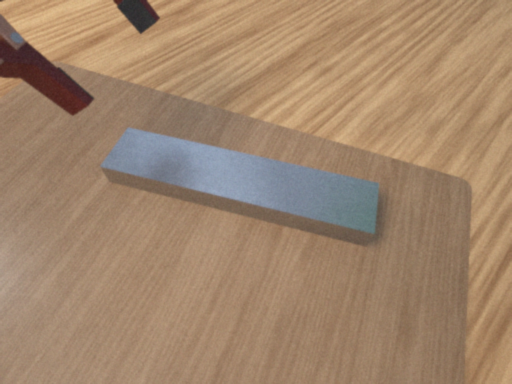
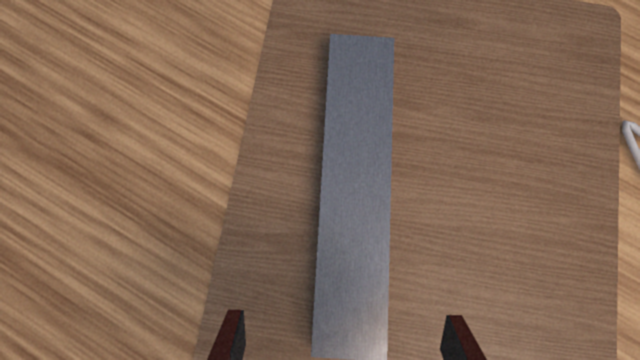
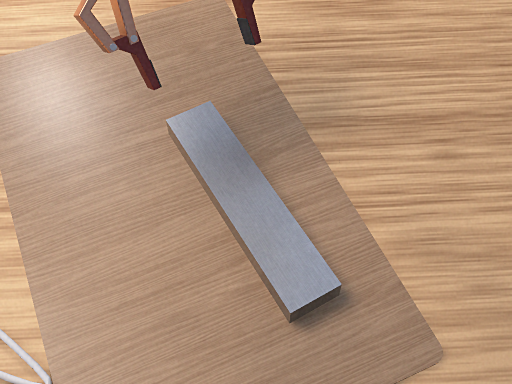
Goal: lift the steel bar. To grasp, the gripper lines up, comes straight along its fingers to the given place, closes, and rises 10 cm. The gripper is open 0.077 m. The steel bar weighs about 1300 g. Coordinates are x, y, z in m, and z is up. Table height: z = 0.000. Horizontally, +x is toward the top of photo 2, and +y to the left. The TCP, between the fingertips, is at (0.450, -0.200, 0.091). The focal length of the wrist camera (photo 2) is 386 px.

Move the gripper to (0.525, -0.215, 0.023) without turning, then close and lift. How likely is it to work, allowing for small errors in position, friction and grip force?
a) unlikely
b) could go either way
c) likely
b

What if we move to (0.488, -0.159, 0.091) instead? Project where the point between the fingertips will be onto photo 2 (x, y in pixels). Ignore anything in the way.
(240, 231)

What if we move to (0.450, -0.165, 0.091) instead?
(252, 329)

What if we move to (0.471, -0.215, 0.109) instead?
(389, 277)
